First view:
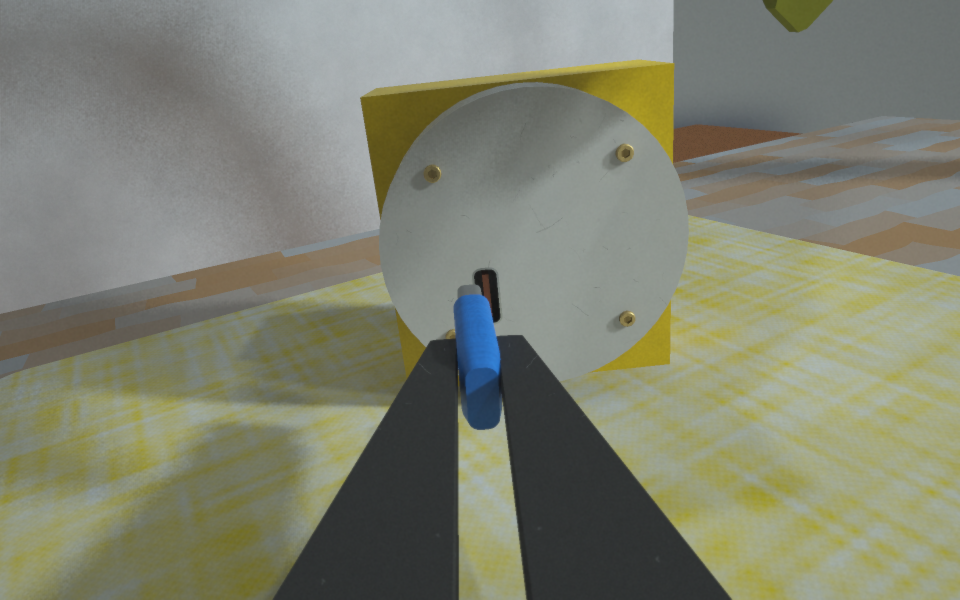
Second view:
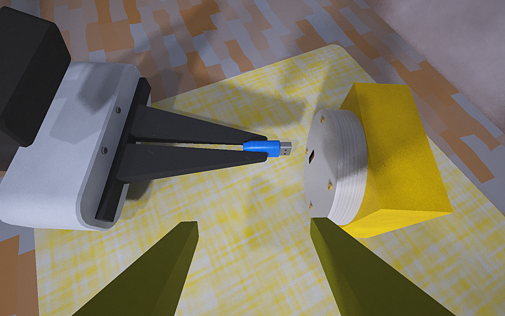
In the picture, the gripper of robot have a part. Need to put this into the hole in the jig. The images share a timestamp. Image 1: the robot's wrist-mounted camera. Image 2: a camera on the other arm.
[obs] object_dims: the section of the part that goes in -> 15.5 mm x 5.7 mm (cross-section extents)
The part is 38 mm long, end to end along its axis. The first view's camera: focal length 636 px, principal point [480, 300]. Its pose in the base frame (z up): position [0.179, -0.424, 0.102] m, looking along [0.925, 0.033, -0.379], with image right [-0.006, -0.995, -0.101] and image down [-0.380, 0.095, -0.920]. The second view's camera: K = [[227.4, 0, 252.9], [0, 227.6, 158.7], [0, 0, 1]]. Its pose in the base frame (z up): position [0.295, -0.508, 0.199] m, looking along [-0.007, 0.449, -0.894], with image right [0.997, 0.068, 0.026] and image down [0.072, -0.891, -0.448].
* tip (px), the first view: [470, 313]
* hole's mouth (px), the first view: [487, 296]
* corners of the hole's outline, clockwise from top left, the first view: [473, 270], [495, 268], [501, 321], [479, 324]
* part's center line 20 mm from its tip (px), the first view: [476, 353]
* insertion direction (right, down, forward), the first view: [-0.03, -0.38, 0.93]
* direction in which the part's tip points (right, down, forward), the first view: [-0.08, -0.42, 0.90]
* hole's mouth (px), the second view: [311, 156]
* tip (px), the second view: [290, 148]
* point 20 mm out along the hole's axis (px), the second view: [286, 155]
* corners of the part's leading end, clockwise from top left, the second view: [291, 141], [291, 147], [289, 156], [289, 149]
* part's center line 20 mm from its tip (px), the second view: [265, 149]
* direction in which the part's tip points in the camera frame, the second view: [1.00, -0.01, -0.02]
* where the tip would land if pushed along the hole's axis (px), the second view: [312, 149]
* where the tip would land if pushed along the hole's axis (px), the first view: [469, 287]
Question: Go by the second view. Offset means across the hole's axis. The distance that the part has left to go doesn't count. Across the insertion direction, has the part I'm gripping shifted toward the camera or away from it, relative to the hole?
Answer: It has shifted toward the camera.
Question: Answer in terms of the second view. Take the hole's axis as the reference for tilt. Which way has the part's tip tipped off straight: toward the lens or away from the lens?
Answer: Toward the lens, by 2°.
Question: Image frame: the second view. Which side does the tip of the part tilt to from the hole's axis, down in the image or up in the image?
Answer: up
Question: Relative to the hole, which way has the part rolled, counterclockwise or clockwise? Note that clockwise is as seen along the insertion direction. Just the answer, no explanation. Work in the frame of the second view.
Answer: clockwise
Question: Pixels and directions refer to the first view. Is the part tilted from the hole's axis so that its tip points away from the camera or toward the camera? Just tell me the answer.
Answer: toward
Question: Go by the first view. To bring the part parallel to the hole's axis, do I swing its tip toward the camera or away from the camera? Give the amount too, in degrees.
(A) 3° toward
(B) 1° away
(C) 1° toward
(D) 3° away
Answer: D
